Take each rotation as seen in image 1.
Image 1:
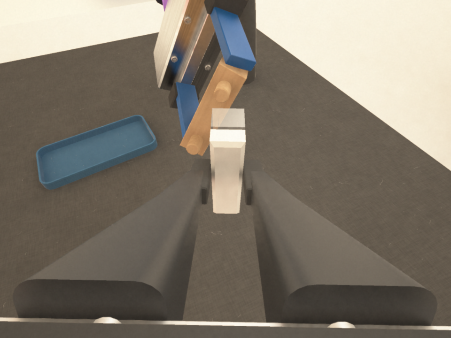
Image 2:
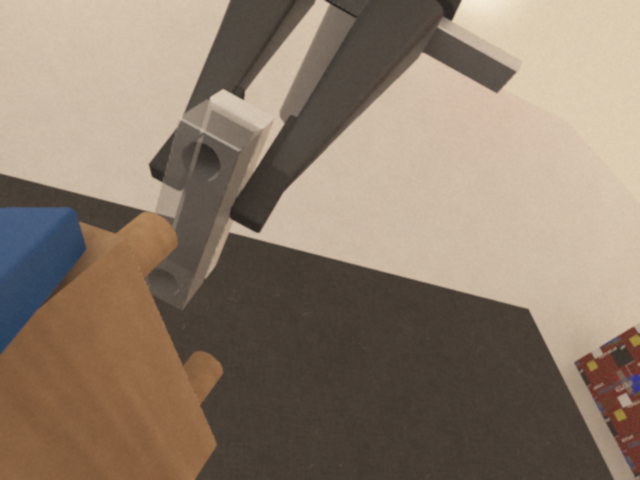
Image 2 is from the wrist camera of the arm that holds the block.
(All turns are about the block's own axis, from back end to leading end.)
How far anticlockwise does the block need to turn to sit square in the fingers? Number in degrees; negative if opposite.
-1
